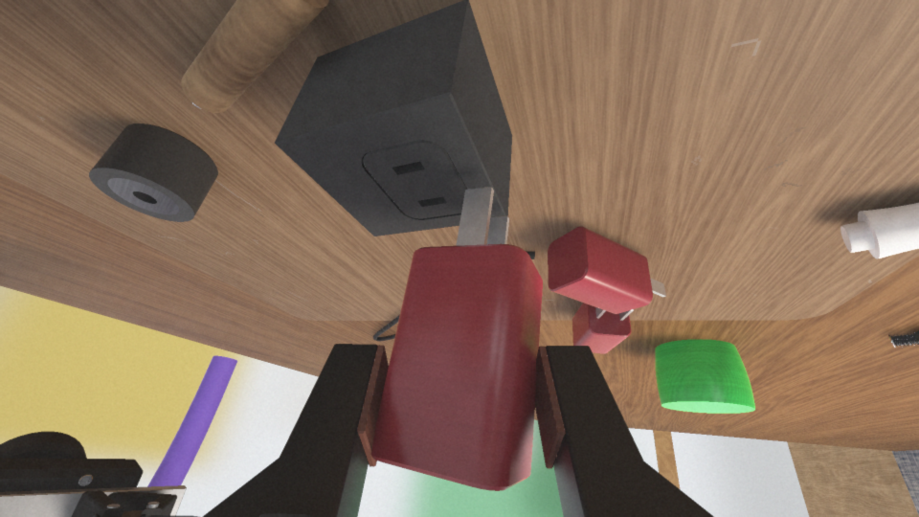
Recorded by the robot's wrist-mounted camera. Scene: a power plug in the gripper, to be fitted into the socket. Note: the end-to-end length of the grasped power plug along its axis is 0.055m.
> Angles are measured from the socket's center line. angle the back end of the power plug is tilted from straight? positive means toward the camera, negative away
-6.2°

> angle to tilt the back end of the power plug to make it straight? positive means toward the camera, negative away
+6.2°

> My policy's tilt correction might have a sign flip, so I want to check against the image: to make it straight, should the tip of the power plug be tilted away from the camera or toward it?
The tip should be tilted away from the camera.

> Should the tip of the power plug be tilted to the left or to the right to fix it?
The tip should be tilted to the left.

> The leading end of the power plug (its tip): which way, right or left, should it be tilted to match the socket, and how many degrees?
Left, 1.6°

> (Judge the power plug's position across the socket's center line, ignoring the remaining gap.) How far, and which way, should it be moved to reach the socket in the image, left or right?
16.8 mm left

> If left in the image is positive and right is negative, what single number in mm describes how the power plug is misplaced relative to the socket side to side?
-16.8 mm

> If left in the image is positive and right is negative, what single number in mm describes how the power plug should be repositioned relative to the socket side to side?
+16.8 mm

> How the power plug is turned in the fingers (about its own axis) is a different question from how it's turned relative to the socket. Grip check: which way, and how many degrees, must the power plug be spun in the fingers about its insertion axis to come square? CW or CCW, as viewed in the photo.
CW 22.9°
